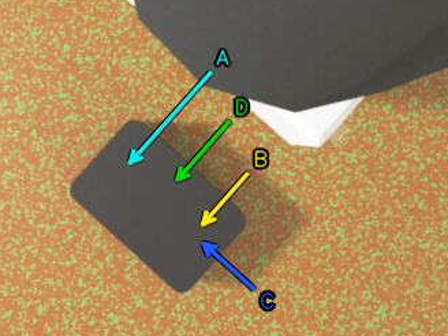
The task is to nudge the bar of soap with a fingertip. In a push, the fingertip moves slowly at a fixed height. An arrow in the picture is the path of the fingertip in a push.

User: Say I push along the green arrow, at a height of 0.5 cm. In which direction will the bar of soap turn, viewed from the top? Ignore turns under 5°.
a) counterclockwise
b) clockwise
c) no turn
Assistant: c
